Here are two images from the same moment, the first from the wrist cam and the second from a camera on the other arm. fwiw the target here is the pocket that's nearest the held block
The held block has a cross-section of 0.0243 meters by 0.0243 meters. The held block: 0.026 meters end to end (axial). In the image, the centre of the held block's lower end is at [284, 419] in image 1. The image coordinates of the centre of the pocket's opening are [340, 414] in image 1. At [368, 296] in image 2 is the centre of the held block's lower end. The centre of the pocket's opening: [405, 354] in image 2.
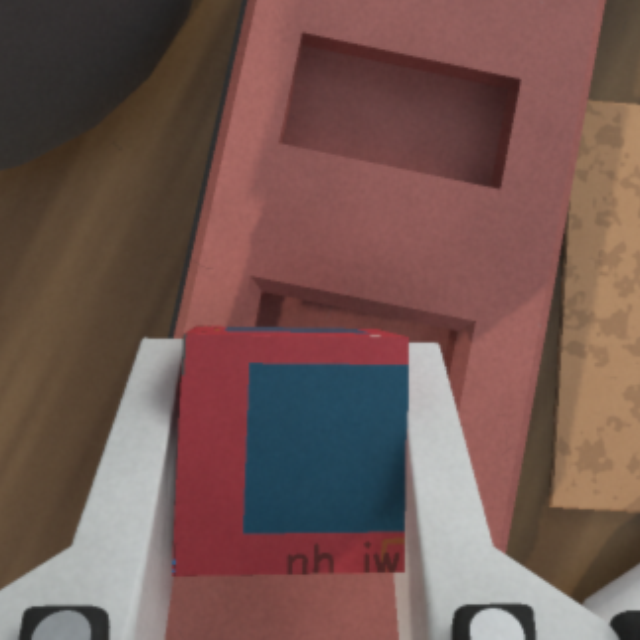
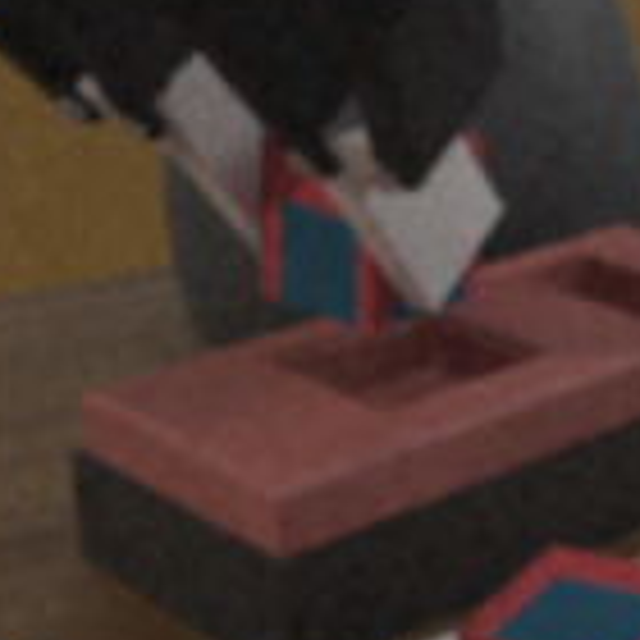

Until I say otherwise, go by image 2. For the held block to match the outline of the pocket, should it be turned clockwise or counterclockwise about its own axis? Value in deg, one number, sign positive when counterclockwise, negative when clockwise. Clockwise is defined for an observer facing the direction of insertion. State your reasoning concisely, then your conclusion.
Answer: Across its leading end, its midline runs from [314, 278] to [425, 315]
Matched to the pocket, that would run from [324, 275] to [415, 318]
So it's rolled about 10° counterclockwise
So: -10

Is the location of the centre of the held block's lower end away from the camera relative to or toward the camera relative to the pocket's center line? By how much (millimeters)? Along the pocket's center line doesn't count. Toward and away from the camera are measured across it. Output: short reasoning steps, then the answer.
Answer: Leading end at [368, 296], pocket at [405, 354]
Gap along the axis ≈ 8.1 mm
Pushed straight in, it lands at [372, 344]
Its miss has a component of 13.0 px away from the camera
Scale that way ≈ 2.21 px/mm
Offset = 13.0 / 2.21 = 5.9 mm
So: Away, 5.9 mm
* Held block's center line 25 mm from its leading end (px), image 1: [293, 451]
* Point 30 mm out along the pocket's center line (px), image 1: [348, 464]
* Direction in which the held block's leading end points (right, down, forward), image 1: [-0.13, 0.14, 0.98]
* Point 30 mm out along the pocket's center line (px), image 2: [393, 171]
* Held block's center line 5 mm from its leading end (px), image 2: [369, 266]
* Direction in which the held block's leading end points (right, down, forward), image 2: [-0.05, 0.96, 0.28]
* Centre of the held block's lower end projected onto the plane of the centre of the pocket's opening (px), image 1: [285, 409]

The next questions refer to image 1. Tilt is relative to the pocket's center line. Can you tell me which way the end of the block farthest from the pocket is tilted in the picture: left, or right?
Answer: Right

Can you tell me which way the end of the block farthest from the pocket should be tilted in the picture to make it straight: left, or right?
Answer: Left

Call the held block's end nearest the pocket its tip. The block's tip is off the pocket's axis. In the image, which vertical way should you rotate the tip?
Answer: Up
